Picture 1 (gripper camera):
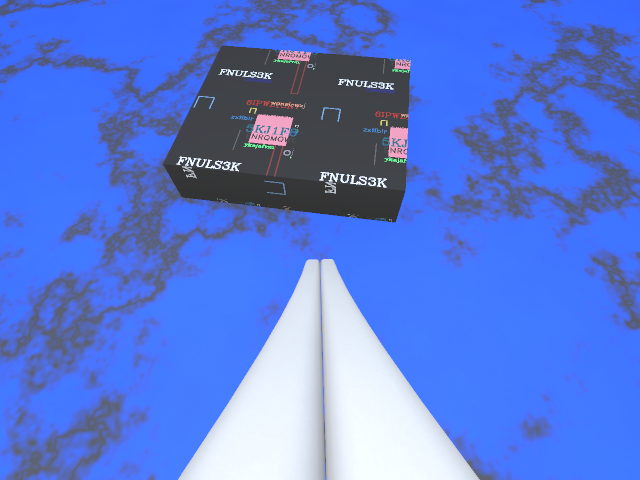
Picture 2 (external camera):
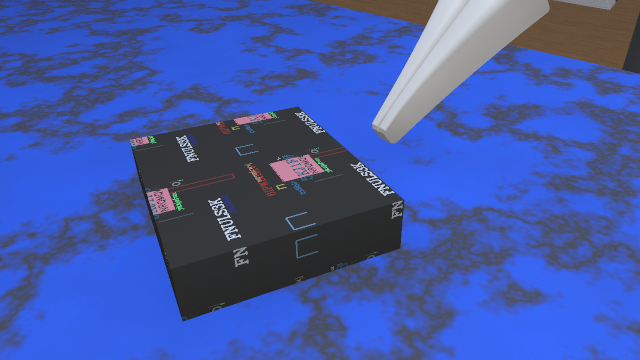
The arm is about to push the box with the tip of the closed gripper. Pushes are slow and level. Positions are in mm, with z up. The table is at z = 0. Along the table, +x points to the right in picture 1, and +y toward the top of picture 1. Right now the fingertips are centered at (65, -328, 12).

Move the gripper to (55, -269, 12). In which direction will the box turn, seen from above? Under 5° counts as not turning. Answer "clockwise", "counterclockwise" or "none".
none
